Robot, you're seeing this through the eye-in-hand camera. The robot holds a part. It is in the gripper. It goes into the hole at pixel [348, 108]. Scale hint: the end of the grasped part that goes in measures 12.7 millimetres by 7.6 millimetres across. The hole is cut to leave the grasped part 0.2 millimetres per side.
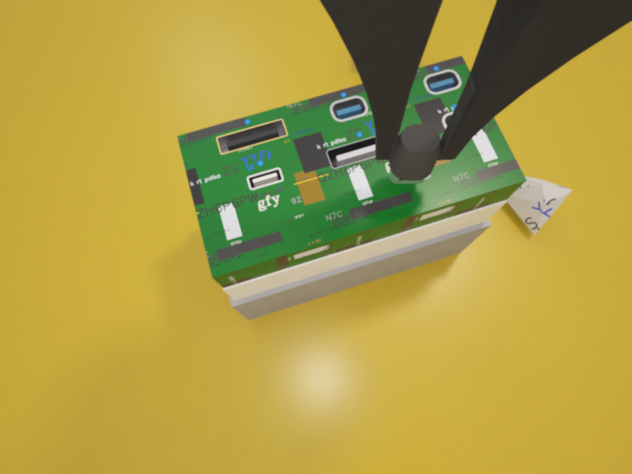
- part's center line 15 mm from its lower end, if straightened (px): (415,155)
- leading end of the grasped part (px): (407,174)
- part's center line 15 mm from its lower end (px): (414,154)
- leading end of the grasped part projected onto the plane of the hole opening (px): (404,181)
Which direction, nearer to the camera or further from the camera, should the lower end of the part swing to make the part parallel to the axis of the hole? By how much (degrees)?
0.9° further
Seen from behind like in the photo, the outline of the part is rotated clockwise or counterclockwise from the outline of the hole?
clockwise
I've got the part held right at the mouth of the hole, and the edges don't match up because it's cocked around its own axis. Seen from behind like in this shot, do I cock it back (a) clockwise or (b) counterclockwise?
b
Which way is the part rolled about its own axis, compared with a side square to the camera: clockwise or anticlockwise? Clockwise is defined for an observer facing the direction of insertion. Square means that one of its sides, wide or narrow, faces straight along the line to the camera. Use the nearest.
anticlockwise
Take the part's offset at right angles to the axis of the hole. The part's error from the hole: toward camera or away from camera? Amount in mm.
Toward camera, 27.0 mm.
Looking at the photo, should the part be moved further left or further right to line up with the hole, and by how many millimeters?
Further left, 27.6 mm
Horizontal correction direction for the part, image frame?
left
